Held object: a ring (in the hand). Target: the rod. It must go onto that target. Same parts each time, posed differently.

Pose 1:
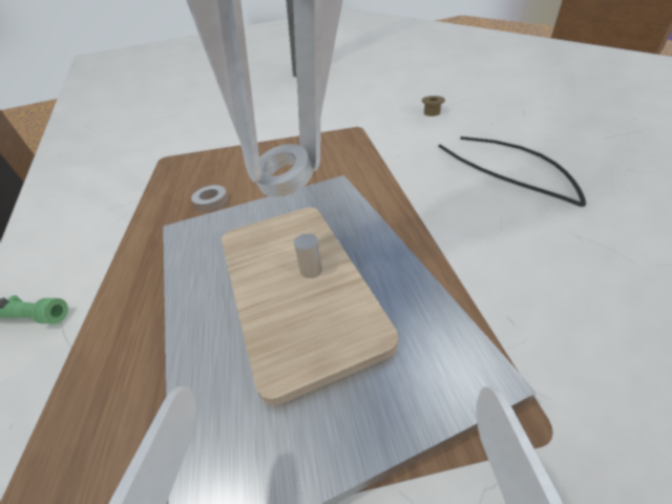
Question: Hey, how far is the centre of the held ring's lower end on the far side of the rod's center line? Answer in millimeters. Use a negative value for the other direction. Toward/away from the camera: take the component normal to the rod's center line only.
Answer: +14
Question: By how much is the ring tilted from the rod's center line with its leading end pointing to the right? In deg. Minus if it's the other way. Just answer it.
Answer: +12
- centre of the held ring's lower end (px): (285, 176)
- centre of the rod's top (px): (305, 241)

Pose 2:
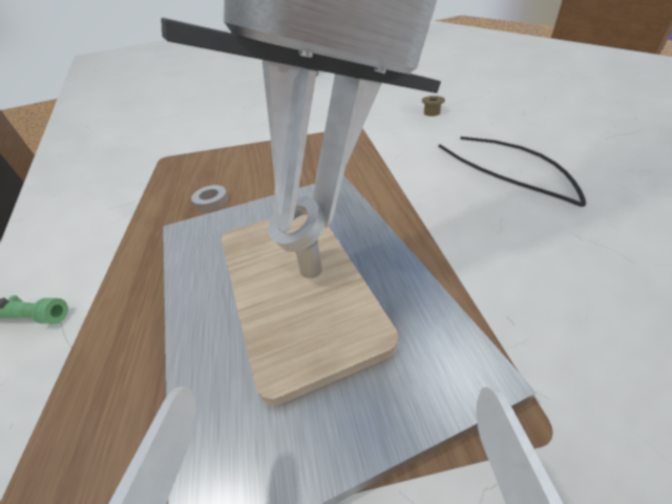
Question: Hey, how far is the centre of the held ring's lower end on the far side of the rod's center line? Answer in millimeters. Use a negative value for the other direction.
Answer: -1
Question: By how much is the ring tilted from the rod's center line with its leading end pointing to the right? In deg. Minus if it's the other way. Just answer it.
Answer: +22
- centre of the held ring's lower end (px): (300, 228)
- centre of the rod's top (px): (305, 241)

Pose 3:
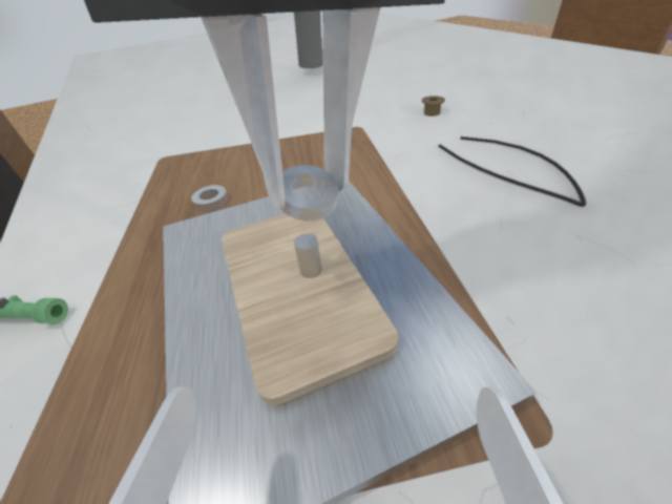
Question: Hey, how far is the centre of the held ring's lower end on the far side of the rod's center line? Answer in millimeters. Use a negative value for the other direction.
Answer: -3
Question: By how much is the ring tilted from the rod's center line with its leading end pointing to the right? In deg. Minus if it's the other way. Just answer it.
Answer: -11
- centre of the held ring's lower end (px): (306, 198)
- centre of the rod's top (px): (305, 241)

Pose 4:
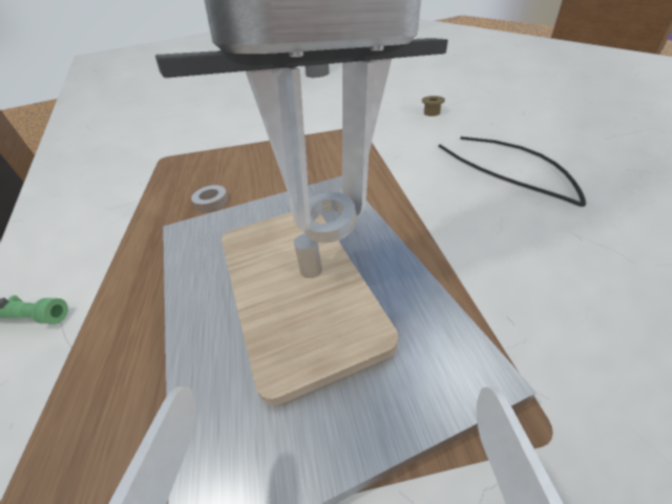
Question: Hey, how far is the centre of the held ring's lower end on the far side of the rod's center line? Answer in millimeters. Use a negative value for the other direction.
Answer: +1
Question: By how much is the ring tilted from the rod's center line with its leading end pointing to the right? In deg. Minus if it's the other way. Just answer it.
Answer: +6
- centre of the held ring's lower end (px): (329, 222)
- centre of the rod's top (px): (305, 241)

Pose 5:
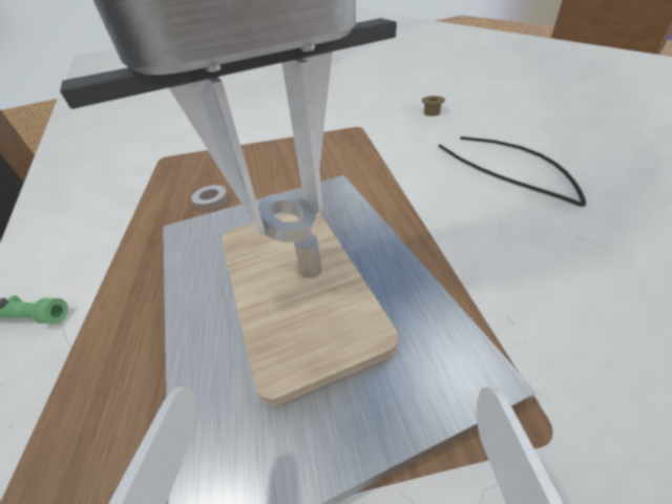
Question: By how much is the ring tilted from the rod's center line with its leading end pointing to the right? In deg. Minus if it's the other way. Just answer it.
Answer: -18
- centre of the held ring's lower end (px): (285, 223)
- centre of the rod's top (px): (305, 241)
